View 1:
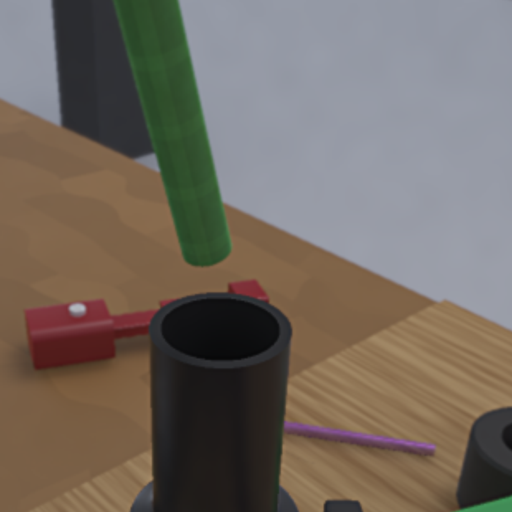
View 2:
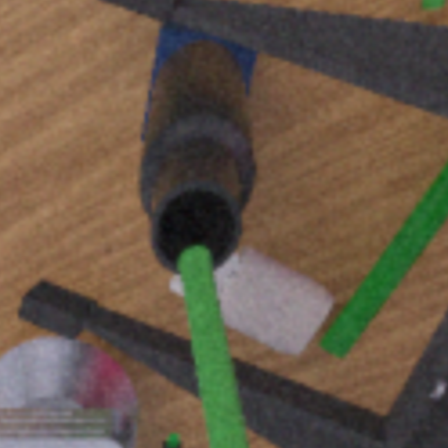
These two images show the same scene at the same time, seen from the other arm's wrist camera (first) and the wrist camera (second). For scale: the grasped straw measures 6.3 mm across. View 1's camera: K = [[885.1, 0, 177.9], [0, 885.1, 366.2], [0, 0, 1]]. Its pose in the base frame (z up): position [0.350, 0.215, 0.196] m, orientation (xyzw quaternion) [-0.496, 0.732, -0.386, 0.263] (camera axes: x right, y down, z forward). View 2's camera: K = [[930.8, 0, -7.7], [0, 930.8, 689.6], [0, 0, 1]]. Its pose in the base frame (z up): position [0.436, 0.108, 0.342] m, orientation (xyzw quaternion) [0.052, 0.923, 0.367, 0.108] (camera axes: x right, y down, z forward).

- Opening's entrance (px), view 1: (220, 327)
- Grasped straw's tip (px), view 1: (207, 250)
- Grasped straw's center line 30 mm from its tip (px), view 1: (150, 17)
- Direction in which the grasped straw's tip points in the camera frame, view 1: [0.21, 0.68, 0.71]
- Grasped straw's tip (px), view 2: (194, 261)
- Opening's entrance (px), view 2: (195, 230)
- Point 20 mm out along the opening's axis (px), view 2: (194, 266)
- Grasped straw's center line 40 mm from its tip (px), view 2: (220, 400)
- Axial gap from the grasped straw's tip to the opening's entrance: 11.6 mm
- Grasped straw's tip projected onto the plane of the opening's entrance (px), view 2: (195, 240)
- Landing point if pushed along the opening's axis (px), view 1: (205, 330)

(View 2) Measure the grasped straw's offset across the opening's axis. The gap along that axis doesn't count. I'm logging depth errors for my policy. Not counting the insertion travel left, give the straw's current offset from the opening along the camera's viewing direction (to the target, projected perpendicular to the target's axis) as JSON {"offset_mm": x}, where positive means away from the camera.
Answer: {"offset_mm": 2.0}

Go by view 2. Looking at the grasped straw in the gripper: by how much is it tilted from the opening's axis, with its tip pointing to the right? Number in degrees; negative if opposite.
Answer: -7

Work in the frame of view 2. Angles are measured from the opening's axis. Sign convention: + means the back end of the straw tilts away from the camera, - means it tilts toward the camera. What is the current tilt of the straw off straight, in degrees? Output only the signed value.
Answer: +15
